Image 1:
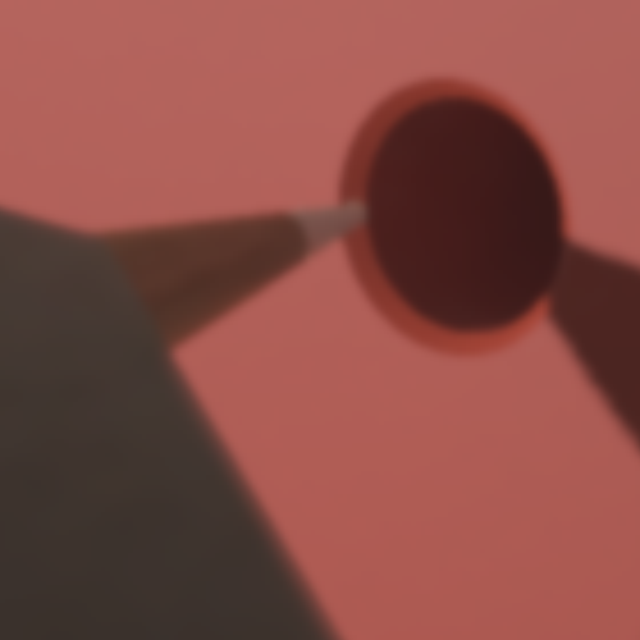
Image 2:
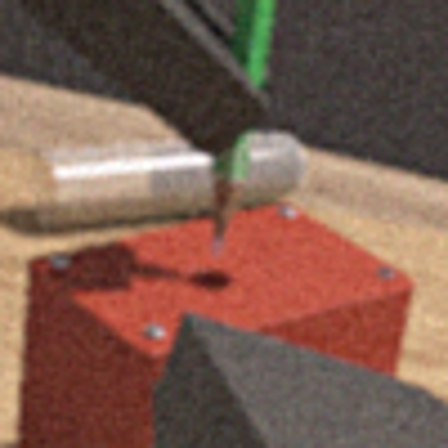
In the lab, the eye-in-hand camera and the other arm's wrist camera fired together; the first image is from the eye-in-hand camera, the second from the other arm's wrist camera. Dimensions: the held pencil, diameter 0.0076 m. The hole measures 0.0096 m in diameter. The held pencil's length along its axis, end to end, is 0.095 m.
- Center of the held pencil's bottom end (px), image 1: [359, 213]
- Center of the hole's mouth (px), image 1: [450, 216]
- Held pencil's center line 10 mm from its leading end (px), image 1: [179, 278]
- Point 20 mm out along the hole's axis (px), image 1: [129, 267]
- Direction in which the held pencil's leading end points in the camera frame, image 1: [0.79, -0.16, 0.60]
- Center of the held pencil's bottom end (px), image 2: [215, 256]
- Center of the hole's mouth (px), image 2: [208, 277]
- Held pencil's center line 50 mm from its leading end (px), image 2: [253, 12]
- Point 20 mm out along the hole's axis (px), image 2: [219, 188]
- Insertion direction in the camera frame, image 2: [-0.10, 0.85, 0.51]
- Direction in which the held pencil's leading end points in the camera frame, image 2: [-0.14, 0.93, 0.33]
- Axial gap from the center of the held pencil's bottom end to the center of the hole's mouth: 4.9 mm
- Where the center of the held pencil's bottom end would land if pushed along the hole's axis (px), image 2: [212, 278]
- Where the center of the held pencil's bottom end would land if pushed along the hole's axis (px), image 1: [432, 202]

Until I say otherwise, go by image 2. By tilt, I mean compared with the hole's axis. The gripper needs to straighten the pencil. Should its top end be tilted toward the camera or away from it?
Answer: toward

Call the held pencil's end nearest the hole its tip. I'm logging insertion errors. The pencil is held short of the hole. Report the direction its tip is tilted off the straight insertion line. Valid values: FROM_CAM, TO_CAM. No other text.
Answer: TO_CAM

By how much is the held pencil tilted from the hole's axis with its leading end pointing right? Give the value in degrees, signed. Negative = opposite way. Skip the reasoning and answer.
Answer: -1

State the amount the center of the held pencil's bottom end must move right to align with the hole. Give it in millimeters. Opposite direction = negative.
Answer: -1.0

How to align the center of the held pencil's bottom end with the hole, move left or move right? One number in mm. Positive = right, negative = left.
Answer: -1.0

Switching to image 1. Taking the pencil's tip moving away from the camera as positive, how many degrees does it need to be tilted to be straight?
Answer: 9°

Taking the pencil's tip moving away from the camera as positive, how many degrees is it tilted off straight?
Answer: -9°
